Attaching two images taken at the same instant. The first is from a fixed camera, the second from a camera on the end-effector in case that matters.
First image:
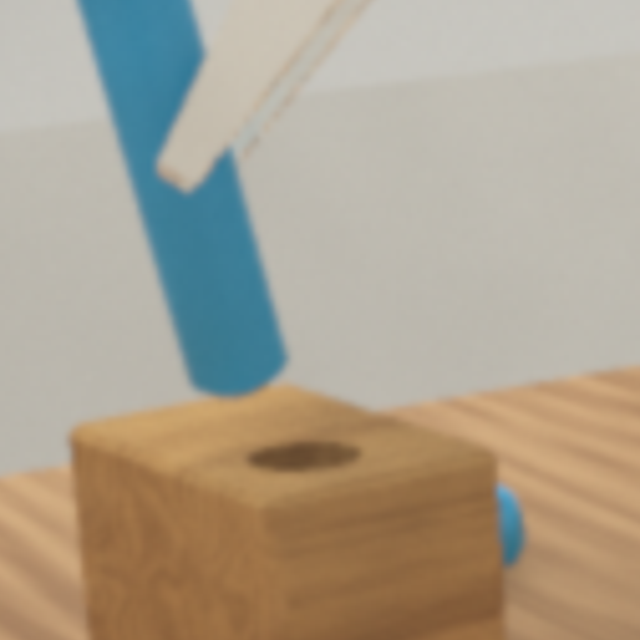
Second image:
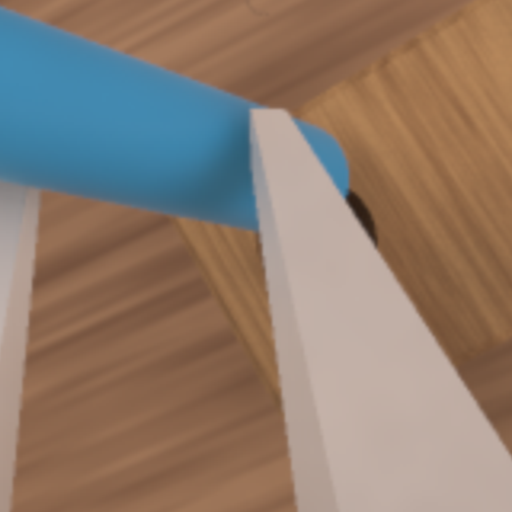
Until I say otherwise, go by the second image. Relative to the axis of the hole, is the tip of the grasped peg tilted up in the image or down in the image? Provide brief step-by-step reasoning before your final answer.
Tip at [301, 182]
50 mm back along its center line: [103, 125]
If it were straight, that would be at [232, 193]
The difference has a component of 68.2 px up in the image
At about 8.72 px/mm, that's 68.2 / 8.72 = 7.8 mm
Its tail end leans asin(7.8 / 50) = 9° that way, so its tip points down in the image
Answer: Down
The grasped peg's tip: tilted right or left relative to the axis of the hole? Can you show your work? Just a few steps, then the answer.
Tip at [301, 182]
50 mm back along its center line: [103, 125]
If it were straight, that would be at [232, 193]
The difference has a component of 136.8 px left
At about 8.36 px/mm, that's 136.8 / 8.36 = 16.4 mm
Its tail end leans asin(16.4 / 50) = 19° that way, so its tip points right
Answer: Right
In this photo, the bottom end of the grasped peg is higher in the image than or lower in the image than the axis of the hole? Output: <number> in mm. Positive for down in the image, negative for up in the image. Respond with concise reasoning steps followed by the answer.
Tip at [301, 182], hole at [314, 238]
Gap along the axis ≈ 15.0 mm
Pushed straight in, it lands at [315, 179]
Its miss has a component of 59.1 px up in the image
Scale that way ≈ 6.01 px/mm
Offset = 59.1 / 6.01 = 9.8 mm
Answer: -9.8
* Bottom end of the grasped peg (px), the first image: [240, 375]
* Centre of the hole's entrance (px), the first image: [304, 456]
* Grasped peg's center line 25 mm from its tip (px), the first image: [205, 253]
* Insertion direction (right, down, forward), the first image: [0.02, 0.95, 0.31]
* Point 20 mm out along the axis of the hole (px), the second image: [295, 248]
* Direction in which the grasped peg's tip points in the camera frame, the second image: [0.60, 0.22, 0.77]
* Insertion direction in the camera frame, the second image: [0.31, 0.08, 0.95]
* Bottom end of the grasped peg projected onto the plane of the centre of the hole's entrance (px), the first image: [247, 459]
